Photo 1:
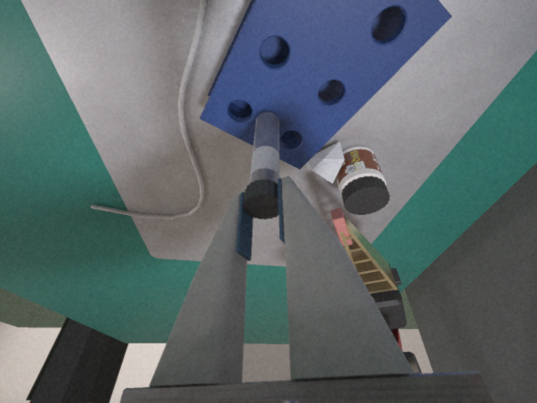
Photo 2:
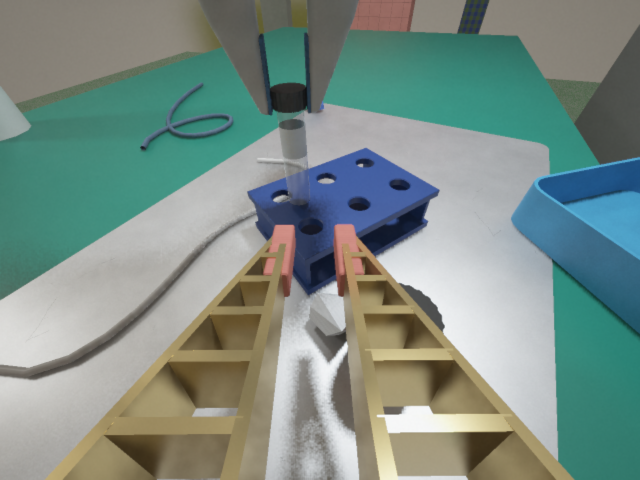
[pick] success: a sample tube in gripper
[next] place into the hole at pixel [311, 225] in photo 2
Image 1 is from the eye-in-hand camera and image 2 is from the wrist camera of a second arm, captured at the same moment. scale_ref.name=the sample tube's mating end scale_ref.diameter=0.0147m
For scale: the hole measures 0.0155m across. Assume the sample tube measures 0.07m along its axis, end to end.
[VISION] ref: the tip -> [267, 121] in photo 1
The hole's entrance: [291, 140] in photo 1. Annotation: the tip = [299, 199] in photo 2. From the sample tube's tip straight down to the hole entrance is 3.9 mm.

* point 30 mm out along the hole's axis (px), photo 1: [293, 170]
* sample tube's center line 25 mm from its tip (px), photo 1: [266, 146]
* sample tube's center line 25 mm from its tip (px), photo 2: [296, 167]
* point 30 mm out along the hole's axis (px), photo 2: [308, 186]
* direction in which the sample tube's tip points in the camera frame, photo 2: [0.03, 0.70, 0.71]
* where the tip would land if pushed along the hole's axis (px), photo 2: [300, 204]
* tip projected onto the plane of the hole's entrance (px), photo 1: [267, 118]
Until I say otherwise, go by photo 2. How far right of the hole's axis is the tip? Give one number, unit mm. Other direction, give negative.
-6
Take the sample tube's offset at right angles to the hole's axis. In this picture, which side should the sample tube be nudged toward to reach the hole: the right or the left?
It should be nudged toward the right.
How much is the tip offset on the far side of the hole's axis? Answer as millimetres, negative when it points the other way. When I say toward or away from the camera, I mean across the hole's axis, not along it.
23
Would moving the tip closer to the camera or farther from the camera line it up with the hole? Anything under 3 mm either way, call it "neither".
closer
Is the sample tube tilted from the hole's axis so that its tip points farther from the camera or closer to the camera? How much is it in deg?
0.6° closer
